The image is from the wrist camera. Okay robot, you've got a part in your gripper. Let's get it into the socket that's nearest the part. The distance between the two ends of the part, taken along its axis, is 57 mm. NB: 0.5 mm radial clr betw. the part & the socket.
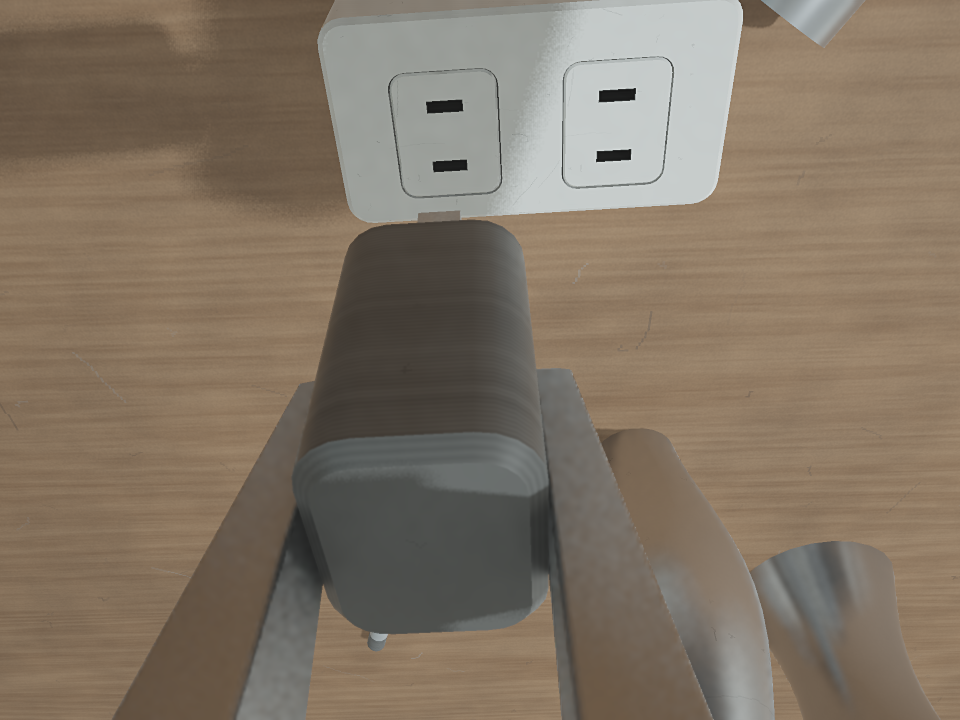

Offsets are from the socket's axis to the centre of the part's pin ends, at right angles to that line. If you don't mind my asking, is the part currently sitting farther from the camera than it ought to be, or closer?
closer
